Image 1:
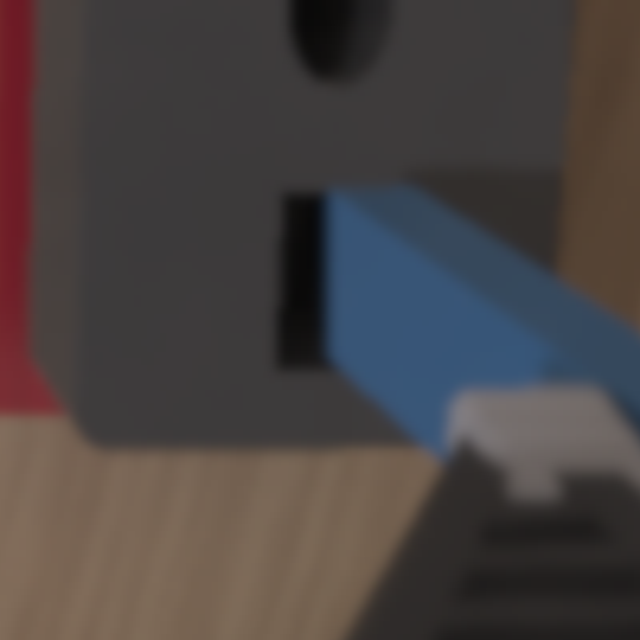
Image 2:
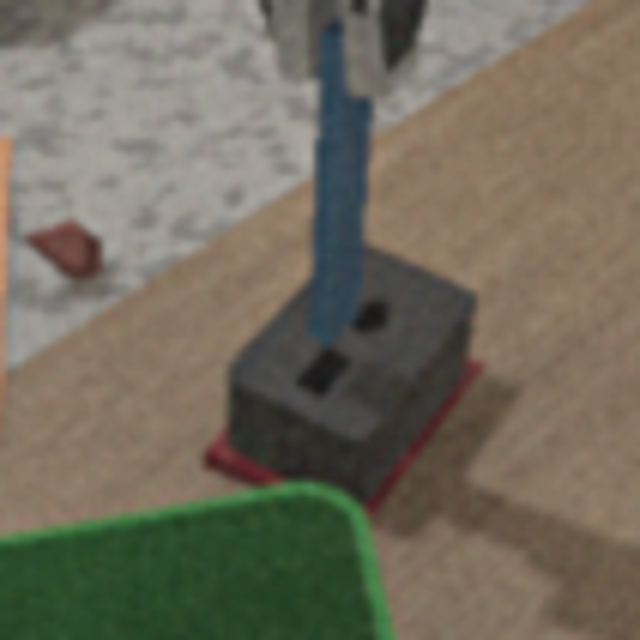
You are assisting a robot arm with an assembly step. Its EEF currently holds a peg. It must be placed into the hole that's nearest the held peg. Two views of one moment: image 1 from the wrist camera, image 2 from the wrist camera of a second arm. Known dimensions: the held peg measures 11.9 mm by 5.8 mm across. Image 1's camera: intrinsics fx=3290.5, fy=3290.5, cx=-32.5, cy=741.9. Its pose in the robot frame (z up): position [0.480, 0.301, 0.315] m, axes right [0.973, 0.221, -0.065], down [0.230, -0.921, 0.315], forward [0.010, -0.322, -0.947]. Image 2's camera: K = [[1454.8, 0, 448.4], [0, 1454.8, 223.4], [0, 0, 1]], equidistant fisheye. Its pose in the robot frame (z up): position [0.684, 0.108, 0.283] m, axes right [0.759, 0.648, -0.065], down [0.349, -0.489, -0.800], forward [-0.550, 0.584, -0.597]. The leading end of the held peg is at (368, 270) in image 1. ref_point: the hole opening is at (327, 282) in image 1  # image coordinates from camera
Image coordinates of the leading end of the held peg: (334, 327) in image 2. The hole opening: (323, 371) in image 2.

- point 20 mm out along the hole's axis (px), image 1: (391, 335)
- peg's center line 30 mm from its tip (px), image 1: (475, 354)
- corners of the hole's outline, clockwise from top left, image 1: (281, 191), (381, 190), (371, 371), (273, 372)
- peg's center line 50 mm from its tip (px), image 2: (343, 142)
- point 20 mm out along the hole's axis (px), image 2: (327, 307)
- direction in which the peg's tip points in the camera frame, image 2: [-0.09, 0.75, 0.65]
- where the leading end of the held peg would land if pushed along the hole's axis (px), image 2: (332, 363)
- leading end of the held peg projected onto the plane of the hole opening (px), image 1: (332, 242)
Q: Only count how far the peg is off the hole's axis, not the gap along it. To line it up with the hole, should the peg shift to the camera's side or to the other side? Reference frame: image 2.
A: the camera's side
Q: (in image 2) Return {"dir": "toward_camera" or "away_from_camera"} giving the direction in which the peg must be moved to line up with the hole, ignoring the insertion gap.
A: {"dir": "toward_camera"}
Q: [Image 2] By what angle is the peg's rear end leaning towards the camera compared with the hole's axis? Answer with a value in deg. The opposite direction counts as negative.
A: -1
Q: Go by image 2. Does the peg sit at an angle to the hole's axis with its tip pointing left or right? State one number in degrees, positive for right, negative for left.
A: 0
